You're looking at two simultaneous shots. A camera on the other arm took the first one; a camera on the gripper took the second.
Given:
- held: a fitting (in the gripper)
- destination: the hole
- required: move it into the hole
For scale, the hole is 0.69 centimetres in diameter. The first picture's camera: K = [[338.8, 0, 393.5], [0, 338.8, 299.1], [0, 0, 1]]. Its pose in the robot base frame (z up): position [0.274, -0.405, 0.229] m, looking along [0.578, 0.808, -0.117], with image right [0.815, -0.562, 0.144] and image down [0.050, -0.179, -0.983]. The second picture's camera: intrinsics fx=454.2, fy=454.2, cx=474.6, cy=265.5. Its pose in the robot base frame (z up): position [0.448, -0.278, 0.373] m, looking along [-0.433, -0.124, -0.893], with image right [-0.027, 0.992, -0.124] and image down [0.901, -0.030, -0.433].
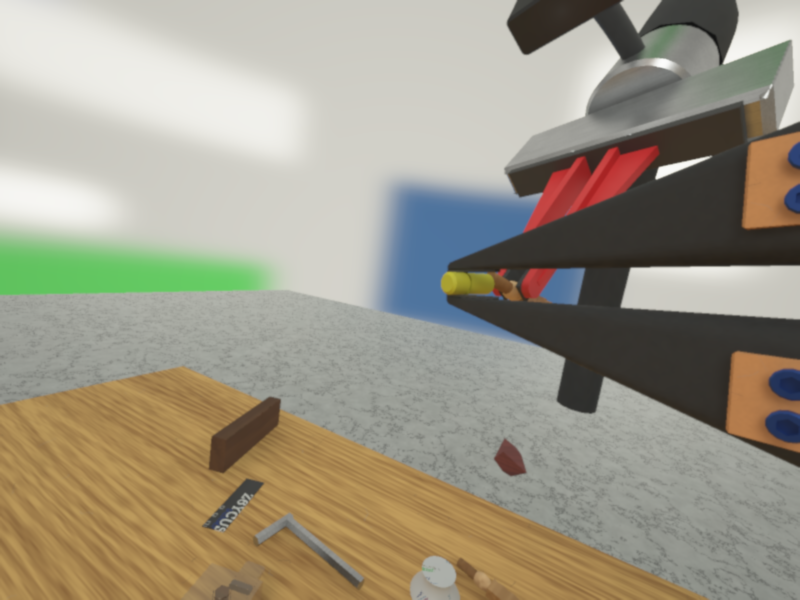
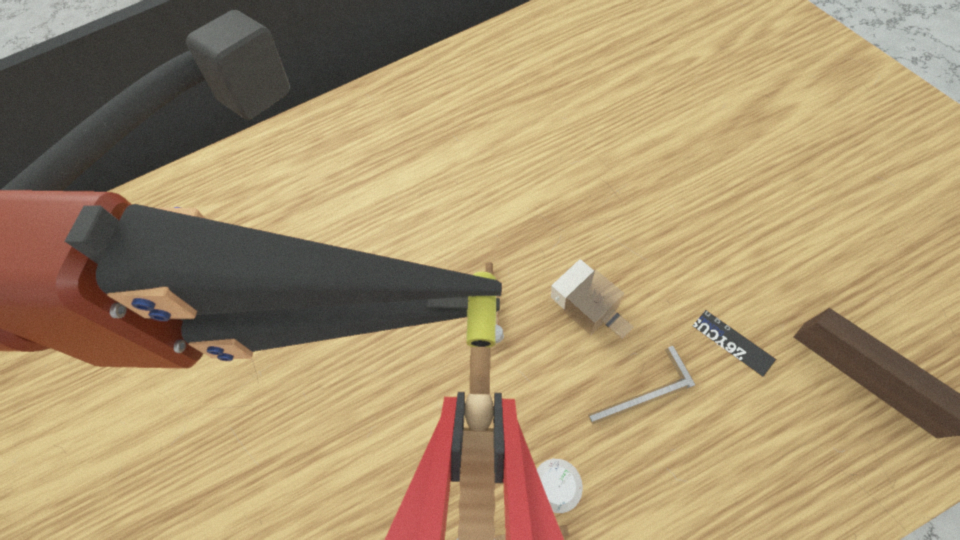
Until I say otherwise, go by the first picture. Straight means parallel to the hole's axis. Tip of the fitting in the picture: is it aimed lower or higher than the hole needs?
higher
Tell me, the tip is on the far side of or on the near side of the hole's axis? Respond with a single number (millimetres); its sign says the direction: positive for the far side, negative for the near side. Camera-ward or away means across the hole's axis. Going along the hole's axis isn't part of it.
0.0
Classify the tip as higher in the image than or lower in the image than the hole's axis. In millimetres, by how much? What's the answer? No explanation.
3.4 mm higher
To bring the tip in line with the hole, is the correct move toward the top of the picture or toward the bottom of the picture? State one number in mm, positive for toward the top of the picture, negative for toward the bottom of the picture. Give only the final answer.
-3.4
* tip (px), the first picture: (489, 277)
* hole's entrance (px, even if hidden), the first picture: (485, 284)
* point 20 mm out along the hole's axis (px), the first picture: (511, 284)
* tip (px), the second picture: (480, 347)
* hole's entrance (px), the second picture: (480, 343)
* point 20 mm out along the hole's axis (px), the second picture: (479, 403)
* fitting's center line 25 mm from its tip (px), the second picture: (478, 425)
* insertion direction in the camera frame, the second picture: [0.03, -0.87, 0.49]
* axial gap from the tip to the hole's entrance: 2.4 mm
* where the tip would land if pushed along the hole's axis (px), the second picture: (480, 340)
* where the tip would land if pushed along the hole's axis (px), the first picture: (486, 277)
